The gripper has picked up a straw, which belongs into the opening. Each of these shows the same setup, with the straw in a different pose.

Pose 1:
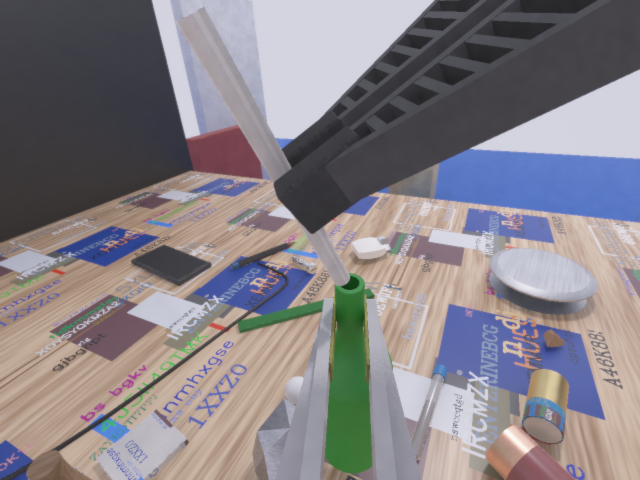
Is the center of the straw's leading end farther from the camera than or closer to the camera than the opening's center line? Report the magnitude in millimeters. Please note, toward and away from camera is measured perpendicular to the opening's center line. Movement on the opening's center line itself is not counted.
closer, 2.7 mm

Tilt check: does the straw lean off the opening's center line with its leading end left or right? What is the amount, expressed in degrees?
right, 18.9 degrees
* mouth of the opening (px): (349, 282)
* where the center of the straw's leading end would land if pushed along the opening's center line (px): (342, 287)
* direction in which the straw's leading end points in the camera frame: [0.37, 0.67, 0.64]

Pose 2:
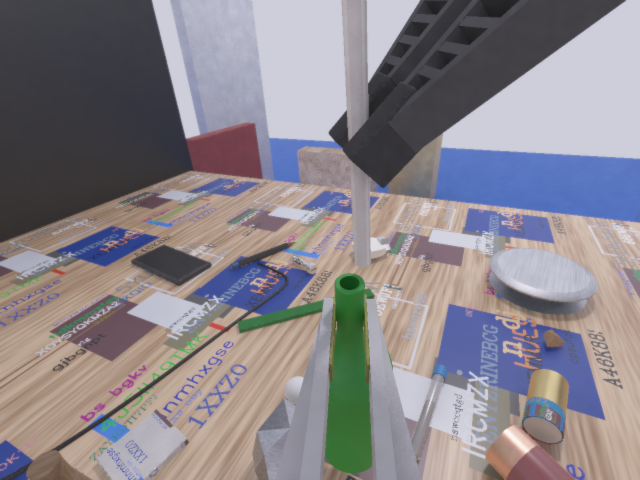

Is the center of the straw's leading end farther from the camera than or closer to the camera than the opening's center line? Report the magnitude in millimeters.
farther, 6.6 mm

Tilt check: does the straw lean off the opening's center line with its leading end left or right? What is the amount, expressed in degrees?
right, 2.4 degrees
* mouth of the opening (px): (349, 282)
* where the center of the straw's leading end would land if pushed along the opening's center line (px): (362, 271)
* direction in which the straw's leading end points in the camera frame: [0.08, 0.84, 0.53]

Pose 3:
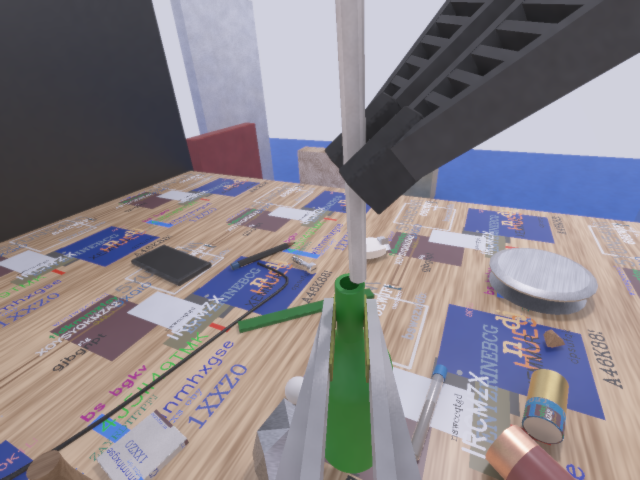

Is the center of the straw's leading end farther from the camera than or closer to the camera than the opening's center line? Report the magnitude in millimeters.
farther, 0.8 mm

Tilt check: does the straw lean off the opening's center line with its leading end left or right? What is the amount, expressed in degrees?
right, 1.7 degrees
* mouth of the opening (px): (349, 282)
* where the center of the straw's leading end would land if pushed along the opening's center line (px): (358, 281)
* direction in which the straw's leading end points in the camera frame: [0.08, 0.78, 0.62]

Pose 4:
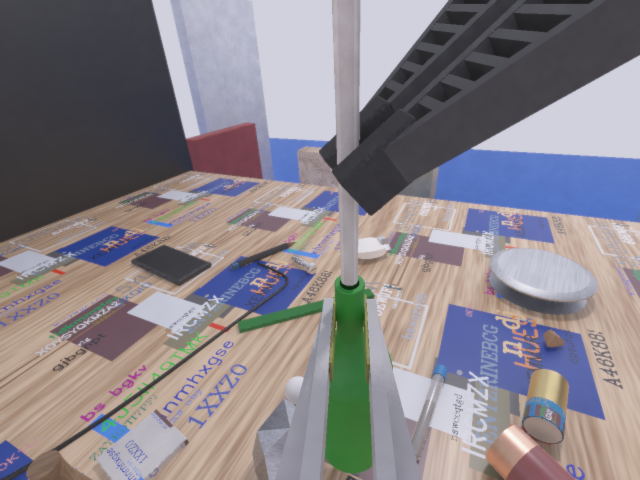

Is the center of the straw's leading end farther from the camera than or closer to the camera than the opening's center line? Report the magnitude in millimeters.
0.0 mm

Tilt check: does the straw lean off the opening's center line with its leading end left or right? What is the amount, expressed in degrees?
0.0 degrees
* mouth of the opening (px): (349, 282)
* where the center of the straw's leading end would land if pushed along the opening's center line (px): (349, 282)
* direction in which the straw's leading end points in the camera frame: [0.05, 0.80, 0.60]

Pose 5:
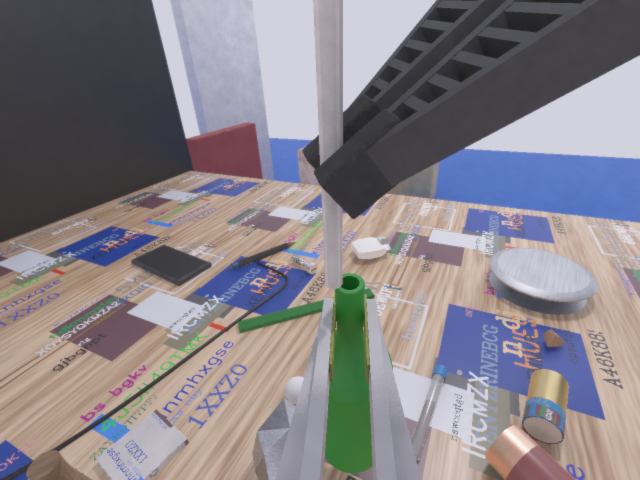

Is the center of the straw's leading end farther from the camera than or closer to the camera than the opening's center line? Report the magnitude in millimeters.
closer, 3.2 mm

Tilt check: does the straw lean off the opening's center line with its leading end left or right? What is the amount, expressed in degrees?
left, 1.4 degrees
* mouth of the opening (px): (349, 282)
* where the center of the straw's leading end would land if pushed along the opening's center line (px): (334, 288)
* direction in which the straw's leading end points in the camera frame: [0.03, 0.79, 0.61]

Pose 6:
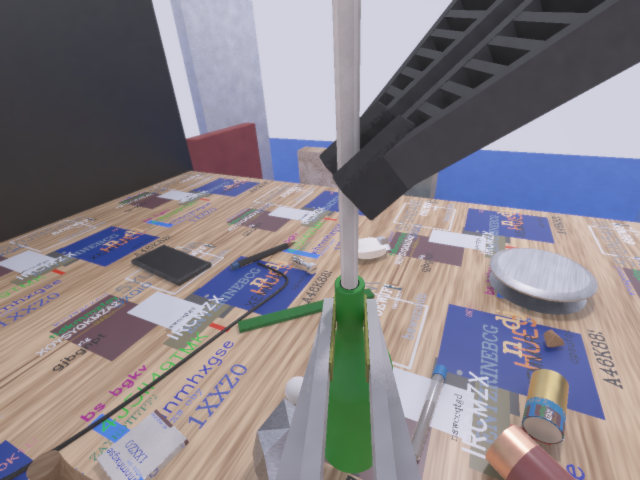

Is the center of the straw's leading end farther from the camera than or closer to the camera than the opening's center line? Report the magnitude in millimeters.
closer, 0.5 mm

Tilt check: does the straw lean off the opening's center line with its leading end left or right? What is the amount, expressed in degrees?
left, 0.1 degrees
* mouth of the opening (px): (349, 282)
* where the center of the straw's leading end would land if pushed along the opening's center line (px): (349, 283)
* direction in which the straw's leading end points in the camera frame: [0.05, 0.80, 0.60]

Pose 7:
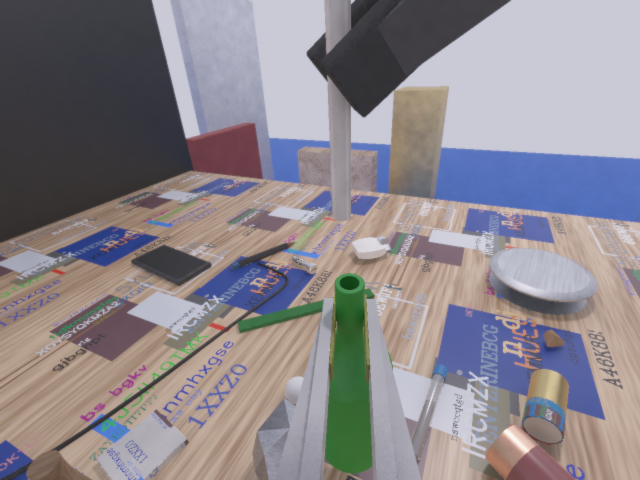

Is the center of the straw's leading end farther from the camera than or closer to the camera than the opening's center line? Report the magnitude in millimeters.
farther, 3.8 mm

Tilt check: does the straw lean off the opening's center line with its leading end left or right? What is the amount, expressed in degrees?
left, 0.3 degrees
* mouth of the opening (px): (349, 282)
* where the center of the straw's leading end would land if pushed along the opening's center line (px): (343, 276)
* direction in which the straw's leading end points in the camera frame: [0.04, 0.83, 0.55]

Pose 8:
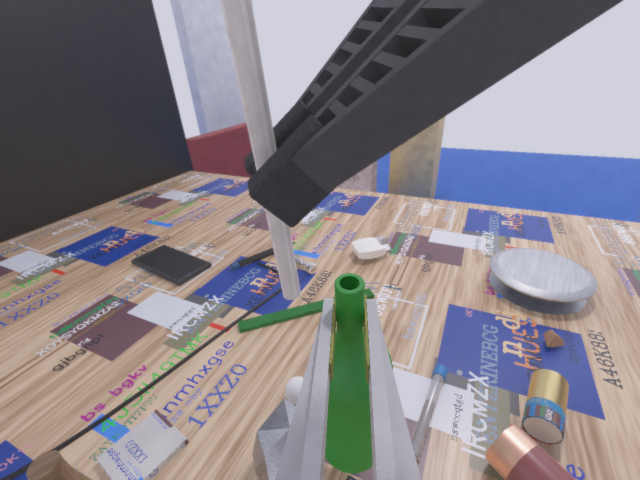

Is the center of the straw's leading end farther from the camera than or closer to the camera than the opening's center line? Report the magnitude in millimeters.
closer, 6.0 mm

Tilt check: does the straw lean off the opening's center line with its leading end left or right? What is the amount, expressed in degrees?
right, 1.3 degrees
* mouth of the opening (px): (349, 282)
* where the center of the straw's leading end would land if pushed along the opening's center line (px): (292, 298)
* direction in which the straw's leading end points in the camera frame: [0.07, 0.81, 0.58]
